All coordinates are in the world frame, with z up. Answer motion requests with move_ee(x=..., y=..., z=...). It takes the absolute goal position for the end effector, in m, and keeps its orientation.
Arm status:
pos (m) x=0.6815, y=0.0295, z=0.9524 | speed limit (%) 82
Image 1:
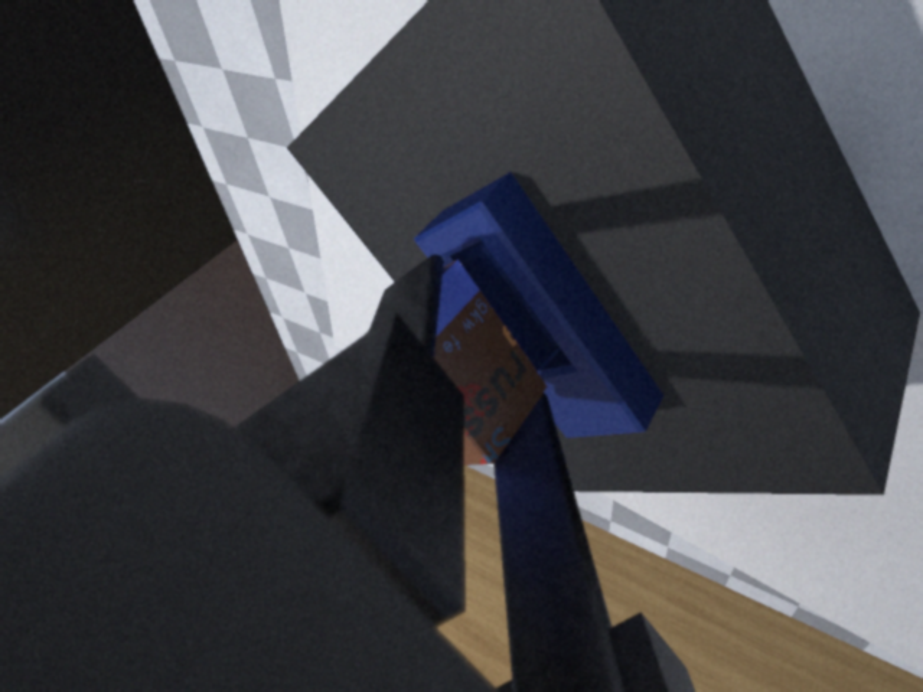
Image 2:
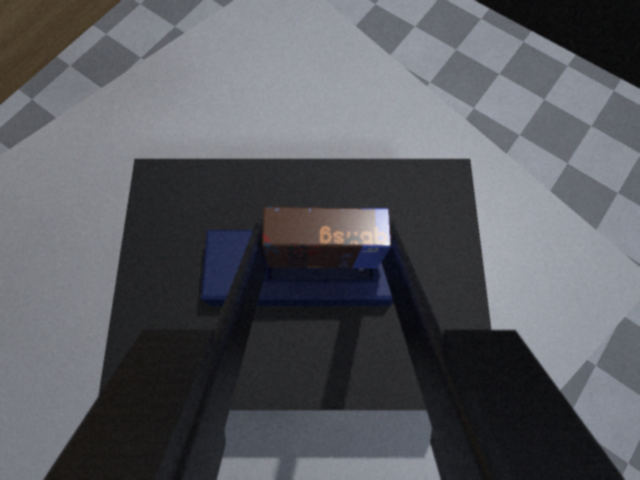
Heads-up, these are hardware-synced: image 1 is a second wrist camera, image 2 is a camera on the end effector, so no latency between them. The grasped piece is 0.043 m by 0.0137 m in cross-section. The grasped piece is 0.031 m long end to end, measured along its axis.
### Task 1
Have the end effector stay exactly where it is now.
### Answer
move_ee(x=0.6815, y=0.0295, z=0.9524)

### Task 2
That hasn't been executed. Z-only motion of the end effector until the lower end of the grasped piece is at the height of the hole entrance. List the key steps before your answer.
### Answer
Now at x=0.6815, y=0.0295, z=0.9524
Move by x=0.0000, y=0.0000, z=-0.0072
x: 0.6815 + 0.0000 = 0.6815
y: 0.0295 + 0.0000 = 0.0295
z: 0.9524 - 0.0072 = 0.9452
=> move_ee(x=0.6815, y=0.0295, z=0.9452)
